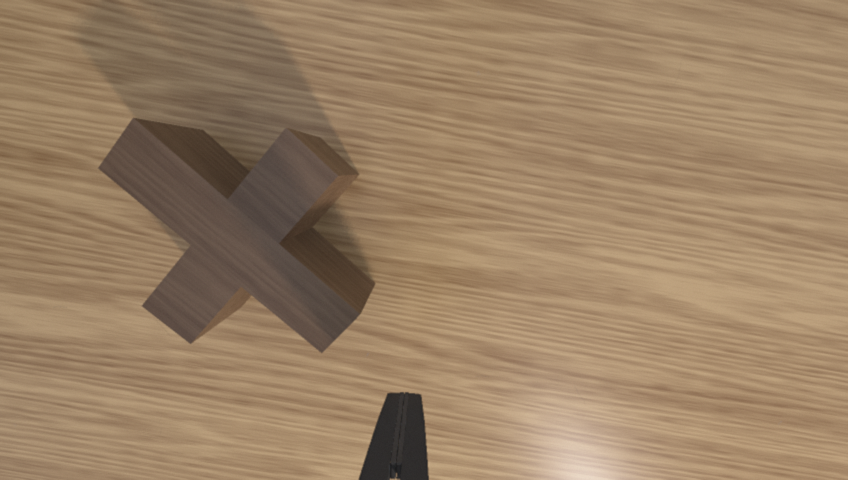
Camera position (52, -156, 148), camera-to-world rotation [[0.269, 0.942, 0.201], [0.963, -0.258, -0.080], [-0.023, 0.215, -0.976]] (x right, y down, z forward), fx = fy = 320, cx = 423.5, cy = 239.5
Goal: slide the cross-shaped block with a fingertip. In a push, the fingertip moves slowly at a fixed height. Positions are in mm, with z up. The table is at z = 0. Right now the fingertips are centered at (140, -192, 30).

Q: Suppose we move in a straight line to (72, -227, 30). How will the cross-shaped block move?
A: It slides along with almost no turn.

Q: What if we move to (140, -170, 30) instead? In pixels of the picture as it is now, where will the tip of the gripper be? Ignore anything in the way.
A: (455, 386)

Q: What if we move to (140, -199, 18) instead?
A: (391, 383)

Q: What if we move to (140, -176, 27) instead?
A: (441, 384)

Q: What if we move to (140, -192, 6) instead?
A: (408, 364)

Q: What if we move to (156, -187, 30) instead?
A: (427, 426)

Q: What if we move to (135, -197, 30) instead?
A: (389, 391)
